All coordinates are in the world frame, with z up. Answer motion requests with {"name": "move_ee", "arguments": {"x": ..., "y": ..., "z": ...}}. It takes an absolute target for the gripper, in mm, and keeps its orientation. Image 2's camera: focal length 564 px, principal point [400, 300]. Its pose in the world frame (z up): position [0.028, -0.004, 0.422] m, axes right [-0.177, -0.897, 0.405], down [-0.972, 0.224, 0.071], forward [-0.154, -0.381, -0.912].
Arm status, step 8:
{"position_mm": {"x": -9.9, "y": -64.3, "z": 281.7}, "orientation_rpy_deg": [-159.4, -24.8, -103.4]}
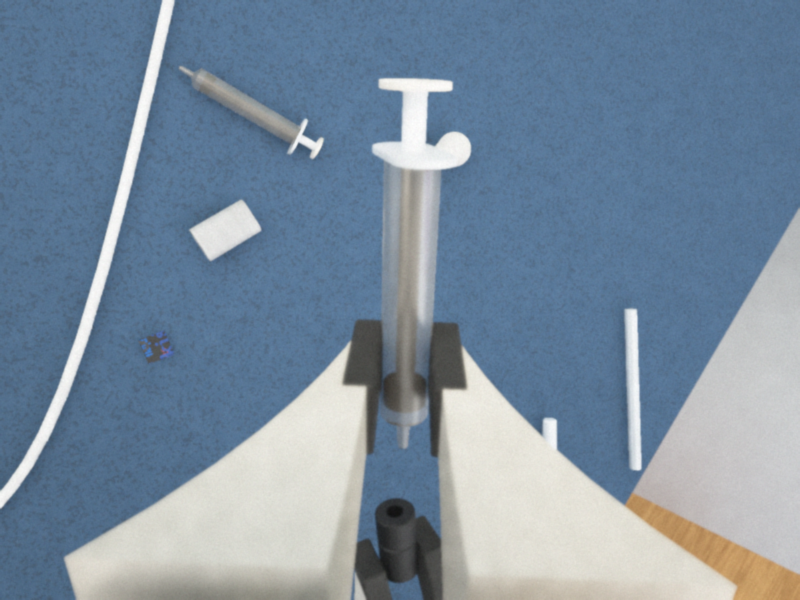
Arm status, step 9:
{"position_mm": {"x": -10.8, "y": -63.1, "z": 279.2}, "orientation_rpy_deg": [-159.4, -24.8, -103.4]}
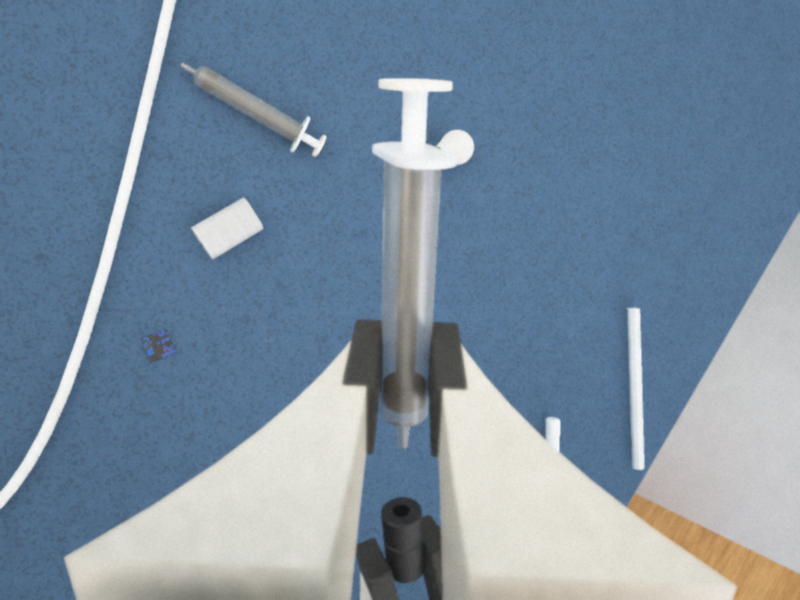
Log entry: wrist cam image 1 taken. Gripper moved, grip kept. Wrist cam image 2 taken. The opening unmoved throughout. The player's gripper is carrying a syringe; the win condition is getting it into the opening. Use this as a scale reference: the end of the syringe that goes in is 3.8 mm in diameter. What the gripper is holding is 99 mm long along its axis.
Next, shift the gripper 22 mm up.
{"name": "move_ee", "arguments": {"x": -10.8, "y": -63.1, "z": 301.2}}
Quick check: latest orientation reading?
[-159.4, -24.8, -103.4]
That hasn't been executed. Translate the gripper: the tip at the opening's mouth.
{"name": "move_ee", "arguments": {"x": -33.7, "y": -61.1, "z": 272.6}}
